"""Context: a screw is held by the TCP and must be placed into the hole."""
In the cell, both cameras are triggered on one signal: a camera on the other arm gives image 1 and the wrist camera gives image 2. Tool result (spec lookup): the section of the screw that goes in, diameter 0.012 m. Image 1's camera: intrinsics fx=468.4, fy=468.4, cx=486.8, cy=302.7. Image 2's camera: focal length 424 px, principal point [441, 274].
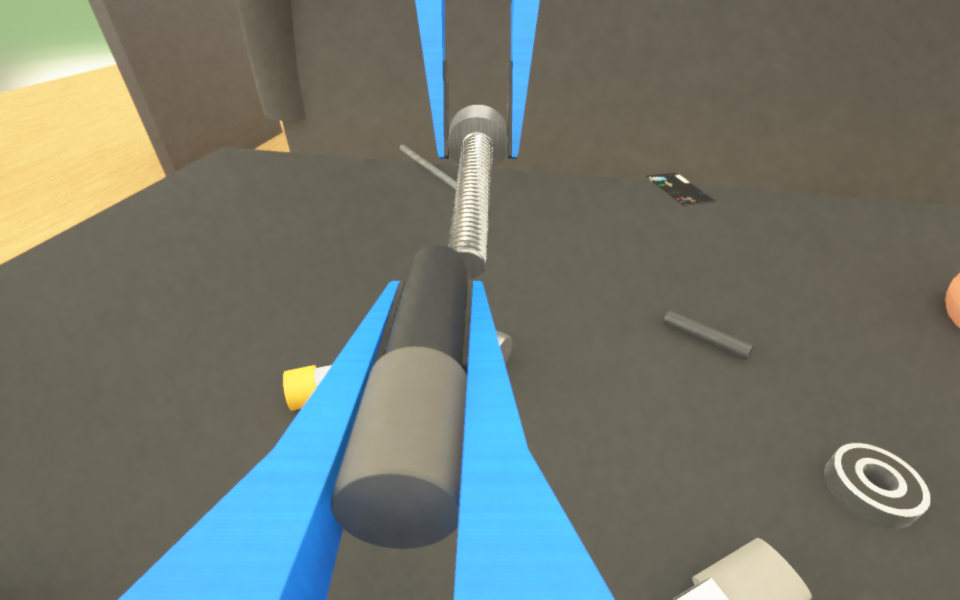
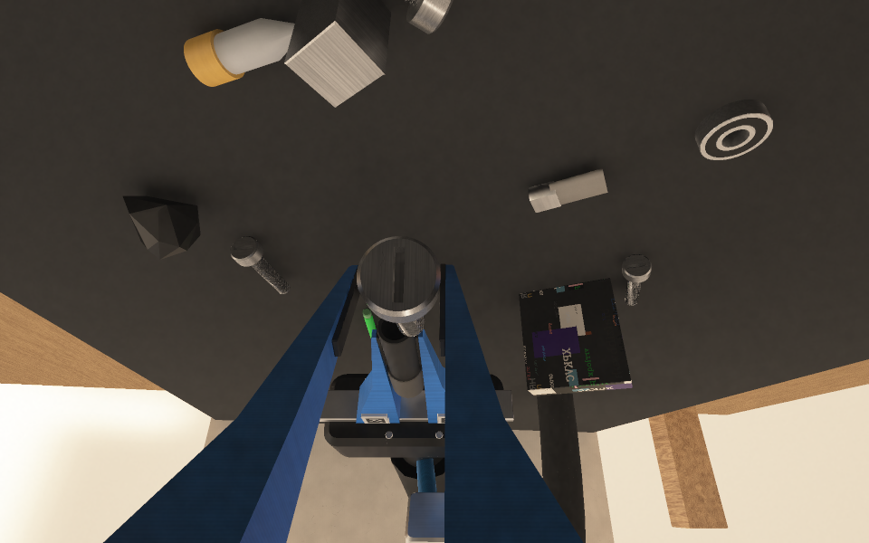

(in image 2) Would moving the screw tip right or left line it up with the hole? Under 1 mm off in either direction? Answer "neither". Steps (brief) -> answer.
Tip at [411, 323], hole at [395, 327]
Gap along the axis ≈ 3.3 mm
Pushed straight in, it lands at [411, 326]
Its miss has a component of 16.1 px right
Scale that way ≈ 2.27 px/mm
Offset = 16.1 / 2.27 = 7.1 mm
Final answer: Left

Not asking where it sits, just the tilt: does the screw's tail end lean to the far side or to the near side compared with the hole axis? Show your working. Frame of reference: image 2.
If it were straight, the screw would be seen about 27° from end-on
It's seen about 10° from end-on
Its tail end leans 27 - 10 = 17° to the near side, so its tip points to the far side
Final answer: Near side
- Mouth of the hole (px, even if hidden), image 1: [439, 271]
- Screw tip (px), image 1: [465, 265]
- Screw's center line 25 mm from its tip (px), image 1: [471, 211]
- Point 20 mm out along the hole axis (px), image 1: [444, 240]
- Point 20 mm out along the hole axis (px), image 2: [390, 305]
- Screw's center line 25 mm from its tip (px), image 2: [408, 311]
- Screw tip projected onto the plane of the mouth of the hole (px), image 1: [465, 271]

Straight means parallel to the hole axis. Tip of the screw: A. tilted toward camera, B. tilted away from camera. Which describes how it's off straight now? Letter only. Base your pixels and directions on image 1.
B

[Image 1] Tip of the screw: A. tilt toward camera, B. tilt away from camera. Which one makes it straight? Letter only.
A
